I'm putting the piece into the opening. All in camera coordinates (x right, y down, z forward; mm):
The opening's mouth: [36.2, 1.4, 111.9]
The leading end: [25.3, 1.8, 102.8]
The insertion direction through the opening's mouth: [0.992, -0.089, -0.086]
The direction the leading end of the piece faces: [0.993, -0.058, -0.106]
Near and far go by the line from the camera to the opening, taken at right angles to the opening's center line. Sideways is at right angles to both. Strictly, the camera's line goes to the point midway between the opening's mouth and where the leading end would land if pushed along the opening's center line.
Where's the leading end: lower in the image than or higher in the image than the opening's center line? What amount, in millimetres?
0.2 mm higher

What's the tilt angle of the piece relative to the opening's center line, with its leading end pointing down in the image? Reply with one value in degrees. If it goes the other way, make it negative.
2

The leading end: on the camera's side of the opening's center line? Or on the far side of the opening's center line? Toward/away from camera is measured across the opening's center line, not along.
Camera's side

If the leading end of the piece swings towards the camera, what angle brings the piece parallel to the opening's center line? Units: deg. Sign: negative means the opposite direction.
-1
